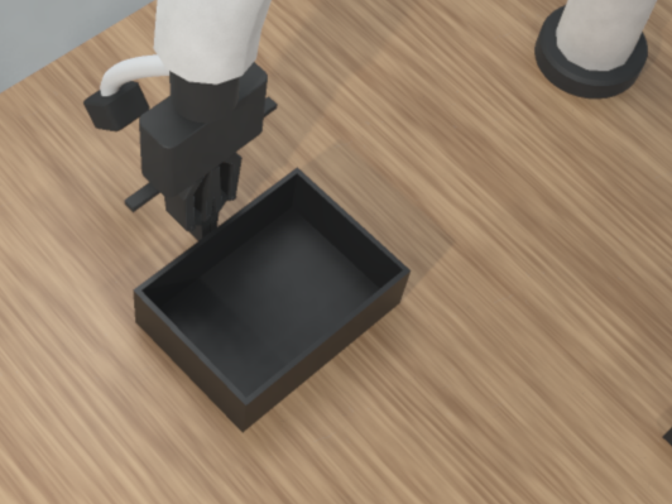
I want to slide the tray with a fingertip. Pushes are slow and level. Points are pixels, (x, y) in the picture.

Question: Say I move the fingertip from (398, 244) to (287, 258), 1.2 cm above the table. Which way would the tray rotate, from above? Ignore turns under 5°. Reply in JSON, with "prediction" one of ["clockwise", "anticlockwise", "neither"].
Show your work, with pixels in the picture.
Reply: In the picture, it goes mostly left.
The center of mass is at (269, 301).
The push's line passes above the center of mass.
Pushing left, above the center of mass, turns it counterclockwise.
Answer: {"prediction": "anticlockwise"}
